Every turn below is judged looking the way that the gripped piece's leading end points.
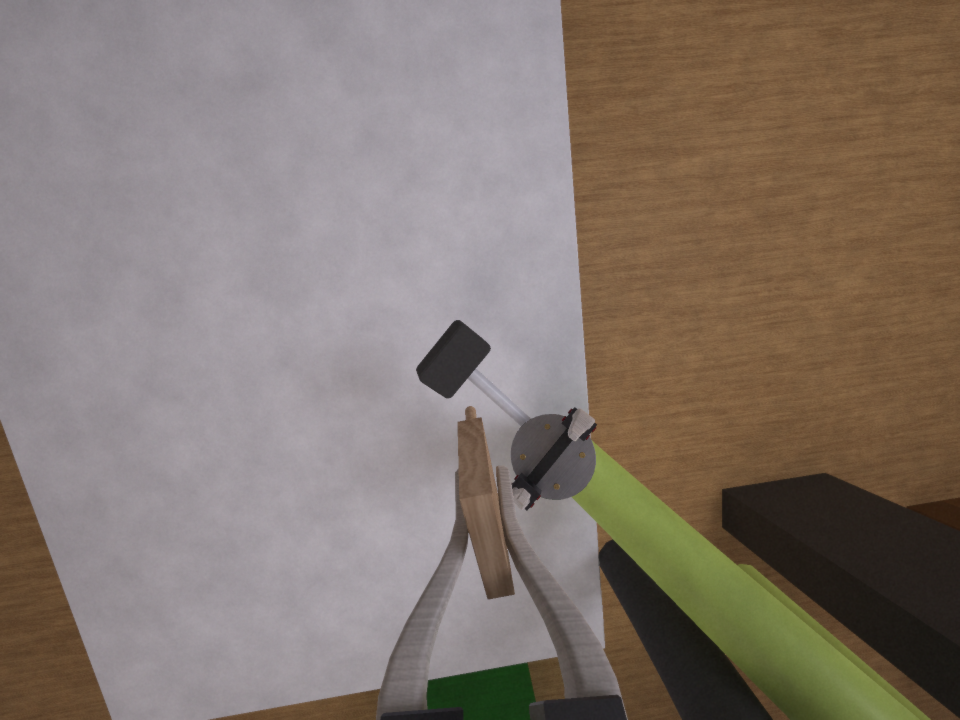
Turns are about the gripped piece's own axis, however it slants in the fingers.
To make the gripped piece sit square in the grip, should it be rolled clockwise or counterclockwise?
clockwise
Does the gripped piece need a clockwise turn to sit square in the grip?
yes
